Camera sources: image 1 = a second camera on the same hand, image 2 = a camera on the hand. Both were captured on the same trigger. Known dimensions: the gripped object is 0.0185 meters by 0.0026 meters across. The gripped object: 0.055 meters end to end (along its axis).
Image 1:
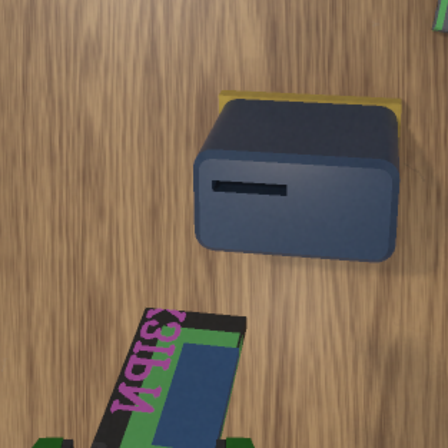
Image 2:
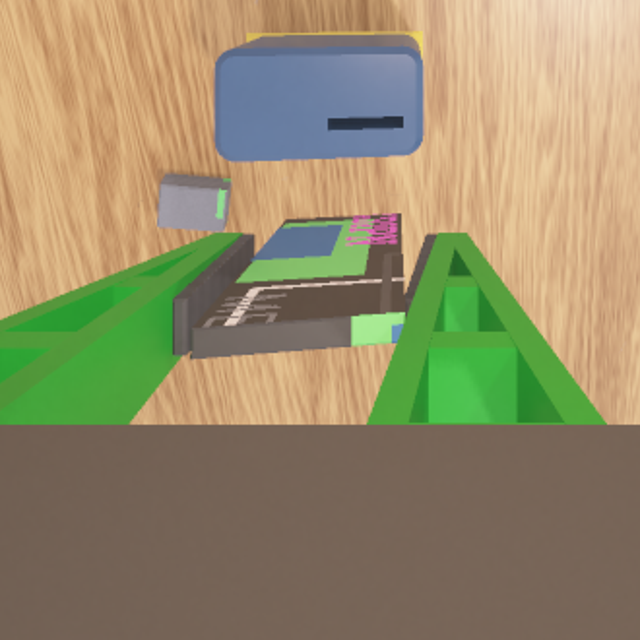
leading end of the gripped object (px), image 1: [196, 316]
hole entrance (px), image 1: [249, 188]
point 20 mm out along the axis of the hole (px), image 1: [236, 224]
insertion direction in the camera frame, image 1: [0.15, -0.32, 0.93]
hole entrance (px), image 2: [365, 123]
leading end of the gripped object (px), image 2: [344, 224]
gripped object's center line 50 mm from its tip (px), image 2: [307, 317]
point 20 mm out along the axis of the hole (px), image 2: [360, 141]
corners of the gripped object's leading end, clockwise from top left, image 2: [286, 218], [400, 213], [400, 229], [286, 235]
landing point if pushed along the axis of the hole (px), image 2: [365, 137]
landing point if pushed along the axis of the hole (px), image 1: [249, 174]
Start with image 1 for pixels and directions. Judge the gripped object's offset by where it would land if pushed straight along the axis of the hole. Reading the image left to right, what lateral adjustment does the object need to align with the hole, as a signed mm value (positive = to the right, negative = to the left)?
+1.2 mm
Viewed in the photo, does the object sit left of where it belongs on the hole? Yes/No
Yes
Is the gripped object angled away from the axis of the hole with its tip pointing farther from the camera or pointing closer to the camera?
closer
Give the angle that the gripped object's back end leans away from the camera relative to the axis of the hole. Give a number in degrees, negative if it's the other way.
9
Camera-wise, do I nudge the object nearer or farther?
farther
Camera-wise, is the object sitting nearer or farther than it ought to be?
nearer
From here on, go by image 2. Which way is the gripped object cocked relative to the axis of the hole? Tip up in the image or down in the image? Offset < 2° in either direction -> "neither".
down
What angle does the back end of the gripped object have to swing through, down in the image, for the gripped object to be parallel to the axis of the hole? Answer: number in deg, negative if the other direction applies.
9
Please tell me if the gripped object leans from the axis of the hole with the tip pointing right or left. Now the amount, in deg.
left, 1°
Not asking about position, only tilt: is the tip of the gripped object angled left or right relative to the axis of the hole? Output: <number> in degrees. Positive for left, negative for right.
1
